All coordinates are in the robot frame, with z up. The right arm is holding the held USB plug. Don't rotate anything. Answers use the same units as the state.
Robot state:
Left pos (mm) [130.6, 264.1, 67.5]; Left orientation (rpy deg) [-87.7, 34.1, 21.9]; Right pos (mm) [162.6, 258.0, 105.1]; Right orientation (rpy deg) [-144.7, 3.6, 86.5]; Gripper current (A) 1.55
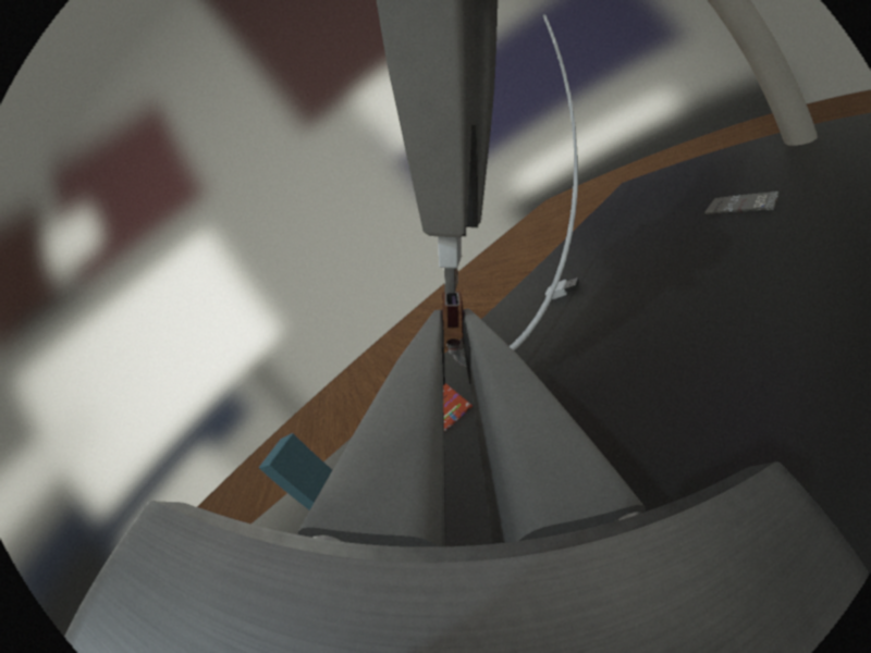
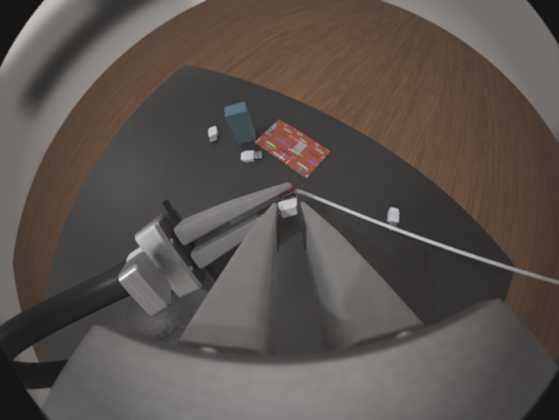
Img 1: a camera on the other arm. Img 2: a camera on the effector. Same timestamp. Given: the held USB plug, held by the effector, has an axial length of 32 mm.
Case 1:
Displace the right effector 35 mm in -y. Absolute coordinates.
[162.6, 223.0, 105.1]
